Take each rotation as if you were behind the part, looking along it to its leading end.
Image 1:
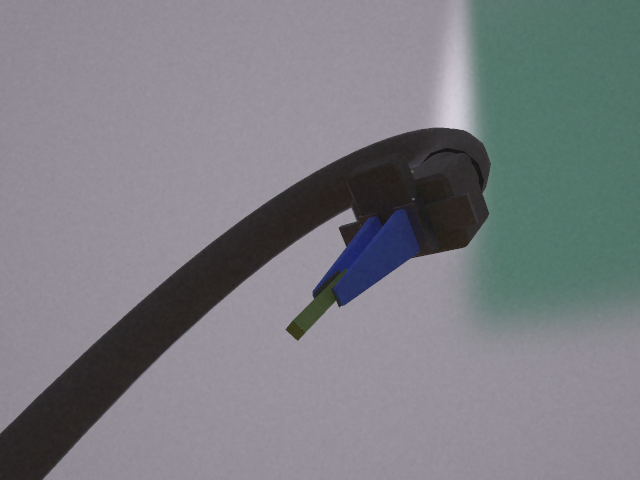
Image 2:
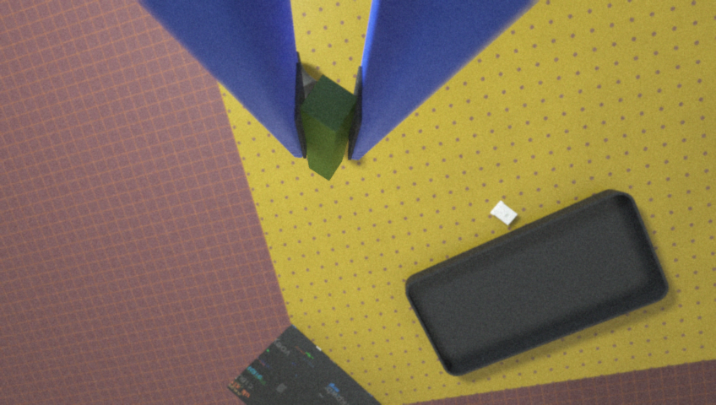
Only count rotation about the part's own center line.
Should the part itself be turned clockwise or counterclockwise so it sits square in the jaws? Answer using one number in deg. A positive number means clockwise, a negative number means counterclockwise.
-32
